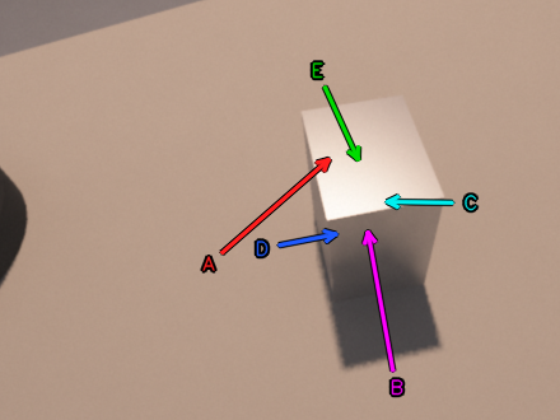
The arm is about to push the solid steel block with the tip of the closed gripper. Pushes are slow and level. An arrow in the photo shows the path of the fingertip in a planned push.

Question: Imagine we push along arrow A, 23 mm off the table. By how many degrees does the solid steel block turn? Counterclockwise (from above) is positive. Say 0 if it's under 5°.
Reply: -34
